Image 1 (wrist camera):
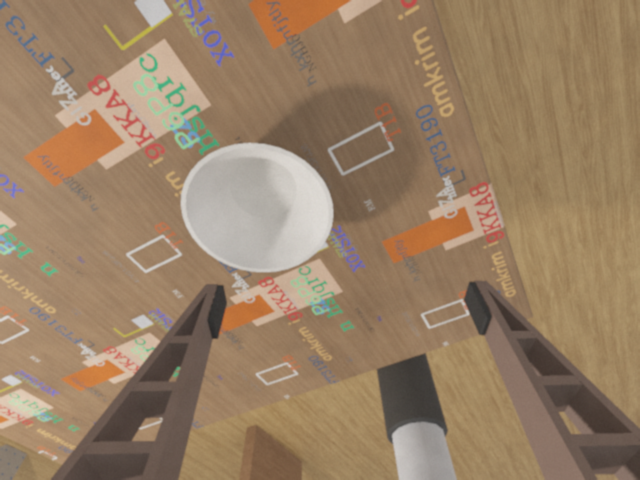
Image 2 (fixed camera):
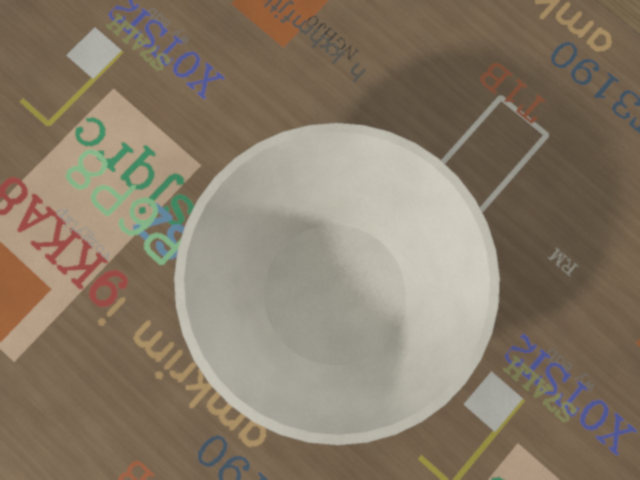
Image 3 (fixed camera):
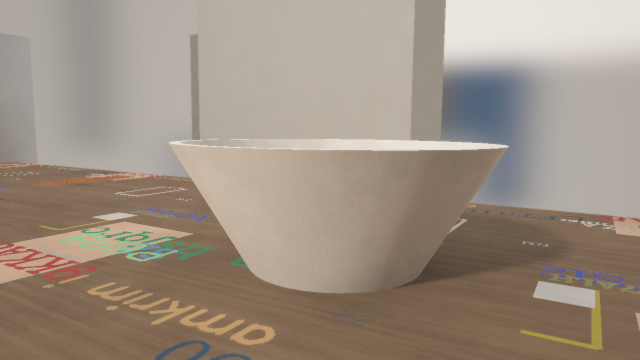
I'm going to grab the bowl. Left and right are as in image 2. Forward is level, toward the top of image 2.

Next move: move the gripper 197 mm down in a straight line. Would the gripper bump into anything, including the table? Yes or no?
No
